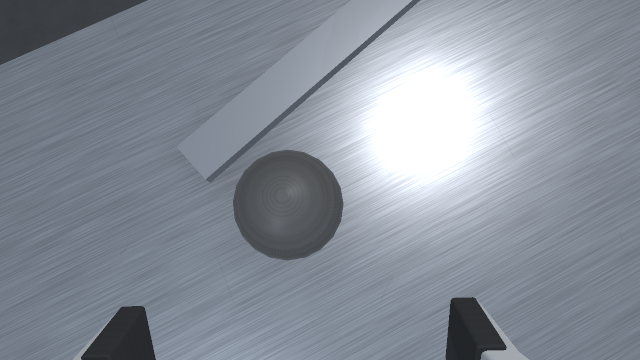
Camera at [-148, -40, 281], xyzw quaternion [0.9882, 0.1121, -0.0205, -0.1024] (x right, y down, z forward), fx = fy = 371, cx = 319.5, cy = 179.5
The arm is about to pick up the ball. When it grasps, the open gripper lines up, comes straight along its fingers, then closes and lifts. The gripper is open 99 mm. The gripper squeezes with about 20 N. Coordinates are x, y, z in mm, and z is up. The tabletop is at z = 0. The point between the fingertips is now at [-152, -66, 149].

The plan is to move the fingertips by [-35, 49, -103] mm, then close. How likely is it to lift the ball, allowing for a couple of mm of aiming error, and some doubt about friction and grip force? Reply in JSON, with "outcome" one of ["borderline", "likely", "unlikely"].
{"outcome": "likely"}

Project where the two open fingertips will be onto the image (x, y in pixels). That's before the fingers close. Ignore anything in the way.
[198, 210] and [353, 206]

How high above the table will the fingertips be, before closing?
47 mm
